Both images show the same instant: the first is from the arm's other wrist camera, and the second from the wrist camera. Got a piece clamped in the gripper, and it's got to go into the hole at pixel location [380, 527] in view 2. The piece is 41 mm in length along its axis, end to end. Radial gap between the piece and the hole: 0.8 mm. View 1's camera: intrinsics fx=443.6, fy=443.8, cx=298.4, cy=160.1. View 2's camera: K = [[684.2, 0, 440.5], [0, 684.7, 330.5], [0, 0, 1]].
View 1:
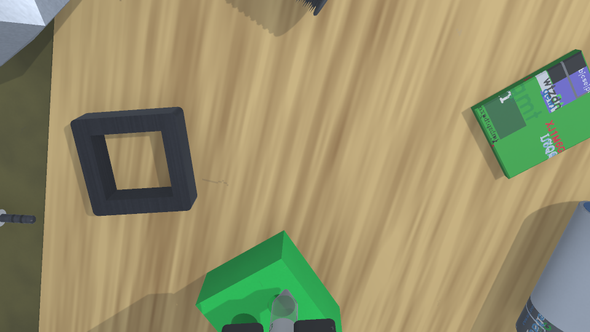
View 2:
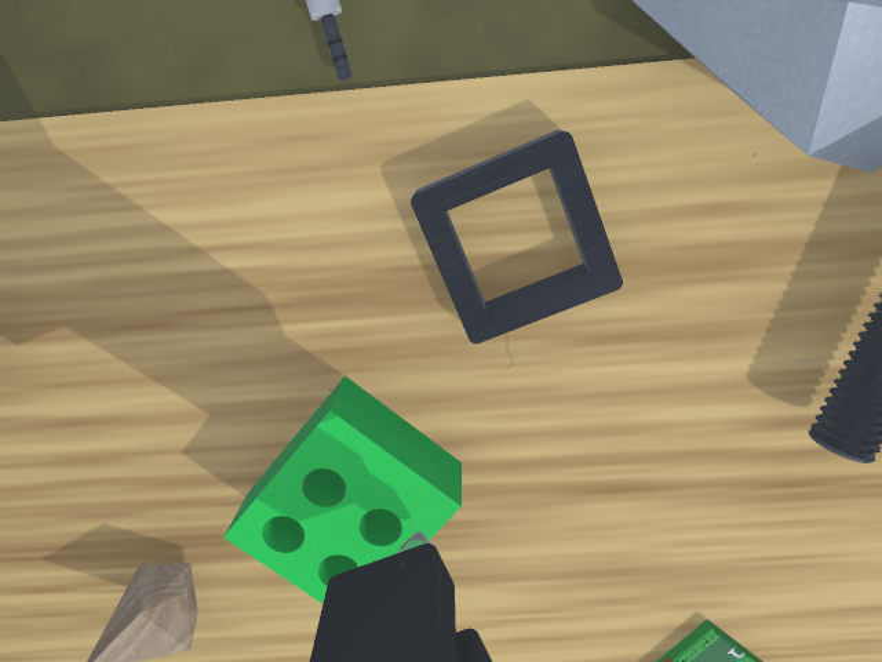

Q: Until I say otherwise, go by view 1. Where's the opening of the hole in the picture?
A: (281, 305)

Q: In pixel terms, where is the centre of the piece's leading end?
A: (286, 291)

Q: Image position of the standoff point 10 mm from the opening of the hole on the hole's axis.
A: (279, 322)

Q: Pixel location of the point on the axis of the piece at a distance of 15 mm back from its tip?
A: (284, 318)

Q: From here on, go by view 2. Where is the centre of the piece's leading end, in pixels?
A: (419, 535)

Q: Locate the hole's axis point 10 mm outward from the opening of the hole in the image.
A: (375, 552)

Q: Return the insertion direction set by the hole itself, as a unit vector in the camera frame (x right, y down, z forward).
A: [0.03, -0.31, 0.95]

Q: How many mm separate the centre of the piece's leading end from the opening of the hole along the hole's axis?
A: 4.5 mm

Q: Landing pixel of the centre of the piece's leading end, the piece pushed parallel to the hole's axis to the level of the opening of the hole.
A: (420, 524)

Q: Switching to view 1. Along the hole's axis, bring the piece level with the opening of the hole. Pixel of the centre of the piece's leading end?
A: (286, 284)

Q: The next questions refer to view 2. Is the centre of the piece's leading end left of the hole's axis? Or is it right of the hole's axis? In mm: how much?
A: 9.9 mm right

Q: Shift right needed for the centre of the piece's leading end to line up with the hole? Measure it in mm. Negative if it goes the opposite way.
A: -9.9

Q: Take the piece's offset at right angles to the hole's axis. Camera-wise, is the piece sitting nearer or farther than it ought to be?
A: nearer

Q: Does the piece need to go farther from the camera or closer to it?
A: Farther from the camera, by 2.6 mm.

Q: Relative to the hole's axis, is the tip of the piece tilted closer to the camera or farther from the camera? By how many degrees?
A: 0 degrees
